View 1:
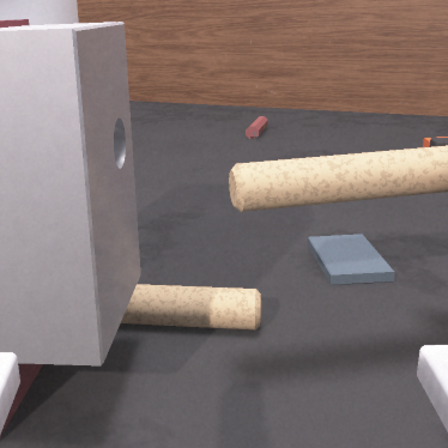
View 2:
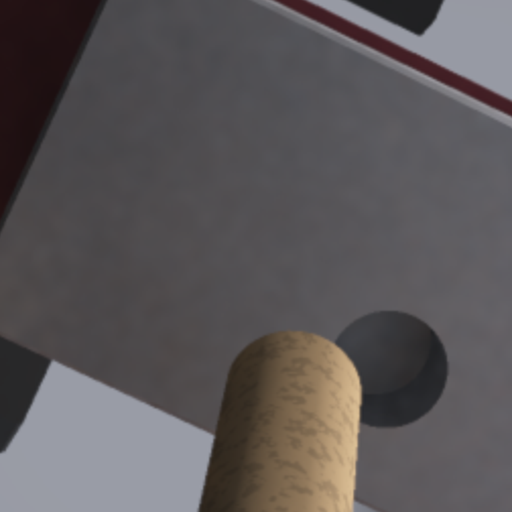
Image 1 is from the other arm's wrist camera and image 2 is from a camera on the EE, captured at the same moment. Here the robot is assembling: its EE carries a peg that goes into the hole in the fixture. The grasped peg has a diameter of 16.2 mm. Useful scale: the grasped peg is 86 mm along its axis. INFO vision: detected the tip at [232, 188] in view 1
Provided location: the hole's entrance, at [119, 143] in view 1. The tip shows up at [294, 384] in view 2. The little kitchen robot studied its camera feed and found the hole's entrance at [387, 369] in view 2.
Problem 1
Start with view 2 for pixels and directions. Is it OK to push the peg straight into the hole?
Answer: Not yet. Tilt the peg's tail end 6 degrees to the right and 13 degrees toward the top of the picture, pivoting on its tip. Move the peg 14.9 mm to the right and 6.7 mm toward the bottom of the picture. Then slide it straight in.
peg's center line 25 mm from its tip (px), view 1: [304, 181]
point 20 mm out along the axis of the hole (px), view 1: [178, 142]
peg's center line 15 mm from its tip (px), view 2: [285, 443]
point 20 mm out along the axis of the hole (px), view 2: [401, 403]
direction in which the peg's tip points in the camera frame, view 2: [0.11, -0.43, 0.89]
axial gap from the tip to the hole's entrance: 37.5 mm
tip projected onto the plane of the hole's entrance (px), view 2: [282, 323]
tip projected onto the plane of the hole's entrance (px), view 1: [123, 188]
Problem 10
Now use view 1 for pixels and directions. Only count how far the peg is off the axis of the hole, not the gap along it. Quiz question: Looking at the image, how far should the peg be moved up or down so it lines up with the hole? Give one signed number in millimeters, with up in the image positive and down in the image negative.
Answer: +15.6 mm
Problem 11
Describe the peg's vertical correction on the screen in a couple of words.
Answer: Move it up
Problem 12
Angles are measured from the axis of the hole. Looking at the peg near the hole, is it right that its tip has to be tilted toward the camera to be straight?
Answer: No
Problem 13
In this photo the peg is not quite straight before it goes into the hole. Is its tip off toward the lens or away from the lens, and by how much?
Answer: Toward the lens, 14°
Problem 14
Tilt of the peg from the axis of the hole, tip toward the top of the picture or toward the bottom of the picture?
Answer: down
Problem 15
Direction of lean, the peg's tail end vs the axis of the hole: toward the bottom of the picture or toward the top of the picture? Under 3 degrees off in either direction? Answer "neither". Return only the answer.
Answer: up
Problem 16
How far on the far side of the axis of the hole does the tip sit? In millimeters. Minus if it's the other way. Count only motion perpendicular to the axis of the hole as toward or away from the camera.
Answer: +4.8
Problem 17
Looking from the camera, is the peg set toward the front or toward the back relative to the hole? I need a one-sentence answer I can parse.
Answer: It is set toward the back.
